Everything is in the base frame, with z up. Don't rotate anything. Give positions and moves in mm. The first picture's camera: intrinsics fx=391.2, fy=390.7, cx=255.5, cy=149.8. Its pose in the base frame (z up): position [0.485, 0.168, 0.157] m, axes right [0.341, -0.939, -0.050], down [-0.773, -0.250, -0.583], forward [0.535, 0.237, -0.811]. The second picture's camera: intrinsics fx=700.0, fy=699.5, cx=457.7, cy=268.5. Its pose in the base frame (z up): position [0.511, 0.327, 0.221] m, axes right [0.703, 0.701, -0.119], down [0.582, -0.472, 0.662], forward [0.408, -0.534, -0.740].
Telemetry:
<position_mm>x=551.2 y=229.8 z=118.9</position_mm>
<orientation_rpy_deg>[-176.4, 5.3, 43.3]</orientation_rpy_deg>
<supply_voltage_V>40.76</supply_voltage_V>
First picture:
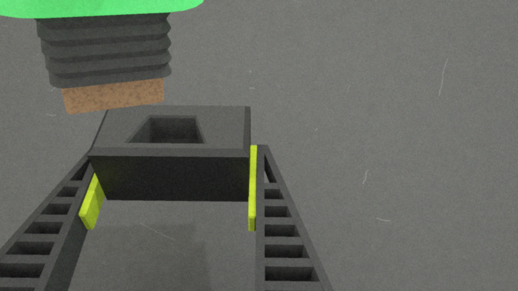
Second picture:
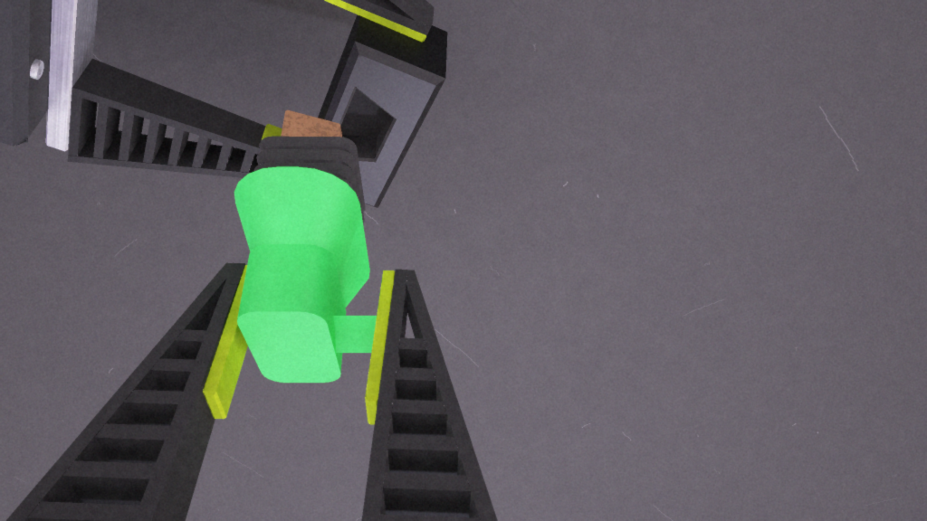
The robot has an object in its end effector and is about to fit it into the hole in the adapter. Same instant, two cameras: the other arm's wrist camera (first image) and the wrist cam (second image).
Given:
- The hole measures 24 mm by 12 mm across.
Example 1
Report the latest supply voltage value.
40.76 V
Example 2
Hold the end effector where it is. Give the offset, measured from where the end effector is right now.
x=0.0 y=0.0 z=0.0
